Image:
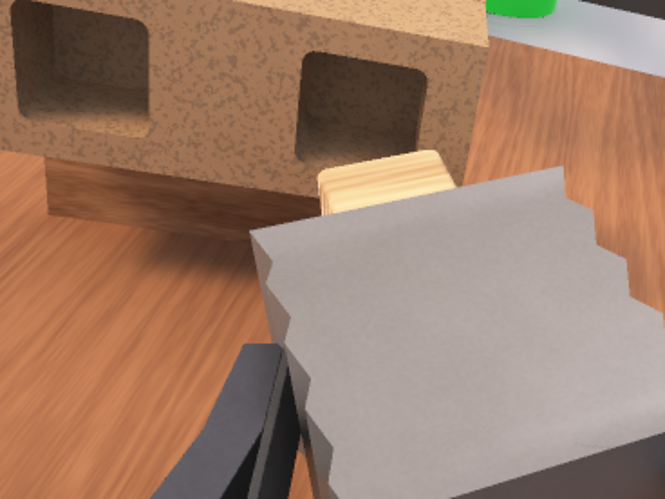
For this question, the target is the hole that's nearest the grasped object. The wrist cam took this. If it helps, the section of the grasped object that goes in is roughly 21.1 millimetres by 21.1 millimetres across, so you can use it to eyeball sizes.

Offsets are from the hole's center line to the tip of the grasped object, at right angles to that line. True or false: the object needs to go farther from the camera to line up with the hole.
False

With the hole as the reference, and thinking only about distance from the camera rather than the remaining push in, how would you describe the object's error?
Further from the camera than the target

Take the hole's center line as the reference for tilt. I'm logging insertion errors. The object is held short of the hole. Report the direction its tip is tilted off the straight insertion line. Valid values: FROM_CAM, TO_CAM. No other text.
TO_CAM

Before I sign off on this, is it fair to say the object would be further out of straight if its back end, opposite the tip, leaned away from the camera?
Yes

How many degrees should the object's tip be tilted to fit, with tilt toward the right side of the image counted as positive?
20.5°

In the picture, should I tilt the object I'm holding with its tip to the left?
No

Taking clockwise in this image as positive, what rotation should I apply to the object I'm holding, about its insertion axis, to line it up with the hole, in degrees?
+11.5°

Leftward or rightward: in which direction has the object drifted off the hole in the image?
Rightward

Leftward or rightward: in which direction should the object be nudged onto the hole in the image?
Leftward

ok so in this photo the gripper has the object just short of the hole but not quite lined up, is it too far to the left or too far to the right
too far to the right

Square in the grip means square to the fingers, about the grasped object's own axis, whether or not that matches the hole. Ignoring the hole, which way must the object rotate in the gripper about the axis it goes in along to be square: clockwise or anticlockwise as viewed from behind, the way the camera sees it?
anticlockwise

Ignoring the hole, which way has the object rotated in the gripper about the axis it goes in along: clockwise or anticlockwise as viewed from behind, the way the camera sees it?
clockwise
